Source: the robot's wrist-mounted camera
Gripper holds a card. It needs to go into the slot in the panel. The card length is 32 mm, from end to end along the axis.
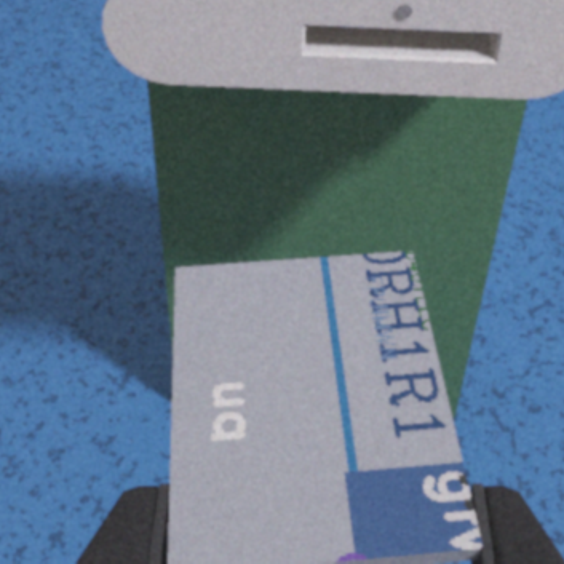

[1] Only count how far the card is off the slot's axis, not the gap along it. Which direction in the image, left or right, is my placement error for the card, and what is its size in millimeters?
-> Left, 13 mm
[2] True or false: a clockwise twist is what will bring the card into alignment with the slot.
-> True
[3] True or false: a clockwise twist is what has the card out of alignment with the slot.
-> False
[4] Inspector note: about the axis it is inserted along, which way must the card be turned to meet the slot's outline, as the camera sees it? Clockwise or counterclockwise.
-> clockwise
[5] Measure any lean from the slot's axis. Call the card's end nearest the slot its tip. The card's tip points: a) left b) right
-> a
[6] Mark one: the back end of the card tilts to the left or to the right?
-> right
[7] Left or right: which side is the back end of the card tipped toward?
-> Right
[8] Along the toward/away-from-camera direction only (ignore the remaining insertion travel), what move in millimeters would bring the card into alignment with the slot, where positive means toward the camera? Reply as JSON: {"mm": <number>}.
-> {"mm": -1}
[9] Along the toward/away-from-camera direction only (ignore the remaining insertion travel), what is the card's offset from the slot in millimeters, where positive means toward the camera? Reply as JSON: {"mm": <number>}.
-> {"mm": 1}
